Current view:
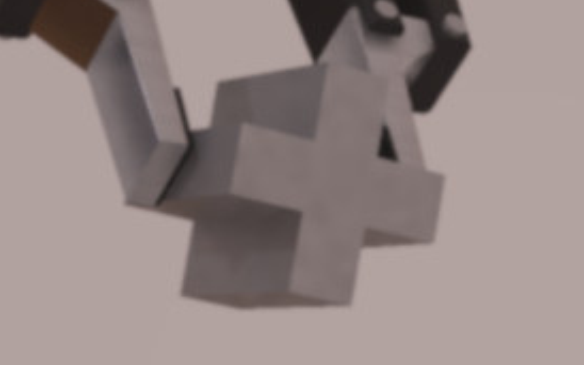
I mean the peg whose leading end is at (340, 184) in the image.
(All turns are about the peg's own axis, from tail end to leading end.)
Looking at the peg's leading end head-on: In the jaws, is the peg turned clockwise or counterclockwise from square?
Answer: Clockwise

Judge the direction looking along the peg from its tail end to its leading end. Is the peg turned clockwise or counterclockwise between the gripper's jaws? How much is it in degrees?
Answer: 4 deg counterclockwise

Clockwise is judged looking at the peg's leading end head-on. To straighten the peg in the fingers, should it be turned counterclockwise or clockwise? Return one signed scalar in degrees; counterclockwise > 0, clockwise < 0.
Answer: 4

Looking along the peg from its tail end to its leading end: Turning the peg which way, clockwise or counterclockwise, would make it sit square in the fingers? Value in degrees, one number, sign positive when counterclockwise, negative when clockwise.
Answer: -4
